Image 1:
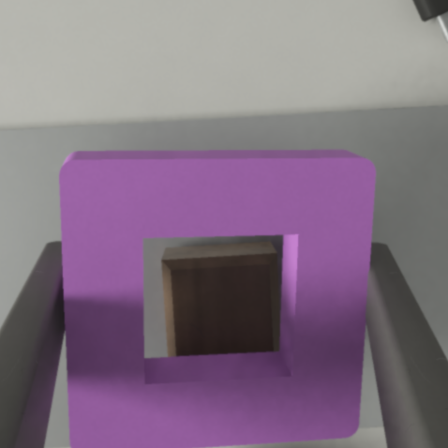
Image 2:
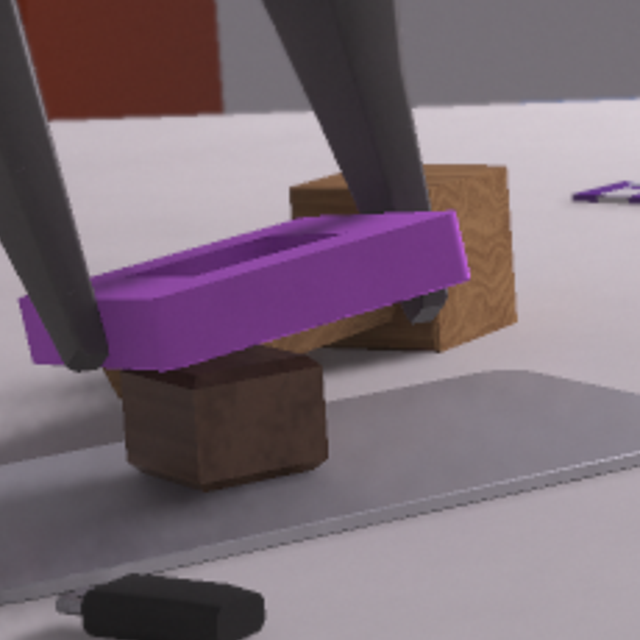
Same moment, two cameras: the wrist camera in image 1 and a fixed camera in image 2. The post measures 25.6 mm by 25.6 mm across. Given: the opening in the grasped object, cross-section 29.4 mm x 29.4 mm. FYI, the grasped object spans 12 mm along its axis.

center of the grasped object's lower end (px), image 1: (213, 289)
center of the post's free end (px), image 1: (222, 315)
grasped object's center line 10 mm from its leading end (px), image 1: (219, 306)
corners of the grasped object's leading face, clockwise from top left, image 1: (63, 150), (356, 149), (340, 408), (74, 425)
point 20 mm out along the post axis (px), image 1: (225, 343)
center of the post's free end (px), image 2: (219, 357)
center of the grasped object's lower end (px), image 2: (247, 322)
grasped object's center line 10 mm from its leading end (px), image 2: (234, 265)
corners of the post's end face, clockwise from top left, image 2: (134, 359), (241, 340), (305, 354), (196, 374)
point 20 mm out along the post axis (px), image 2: (211, 242)
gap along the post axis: 6.6 mm
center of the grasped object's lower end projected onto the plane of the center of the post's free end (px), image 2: (250, 360)
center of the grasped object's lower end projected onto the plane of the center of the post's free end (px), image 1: (212, 282)
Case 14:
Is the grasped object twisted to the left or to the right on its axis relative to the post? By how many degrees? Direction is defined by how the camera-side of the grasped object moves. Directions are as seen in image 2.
left, 4 degrees
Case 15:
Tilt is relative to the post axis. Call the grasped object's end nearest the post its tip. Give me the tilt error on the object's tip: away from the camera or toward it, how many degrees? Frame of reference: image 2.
Toward the camera, 3°
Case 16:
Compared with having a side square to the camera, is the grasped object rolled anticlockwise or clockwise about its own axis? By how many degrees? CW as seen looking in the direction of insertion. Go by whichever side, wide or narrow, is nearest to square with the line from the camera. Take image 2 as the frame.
anticlockwise, 25 degrees
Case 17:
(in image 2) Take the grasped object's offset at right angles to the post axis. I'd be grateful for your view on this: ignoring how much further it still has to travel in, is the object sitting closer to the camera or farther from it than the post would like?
closer
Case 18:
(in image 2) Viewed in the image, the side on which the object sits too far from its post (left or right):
Right
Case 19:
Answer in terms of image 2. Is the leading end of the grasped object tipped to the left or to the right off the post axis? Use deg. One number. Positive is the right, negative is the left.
9
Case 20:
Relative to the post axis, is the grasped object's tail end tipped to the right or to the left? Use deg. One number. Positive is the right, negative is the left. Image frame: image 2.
-9
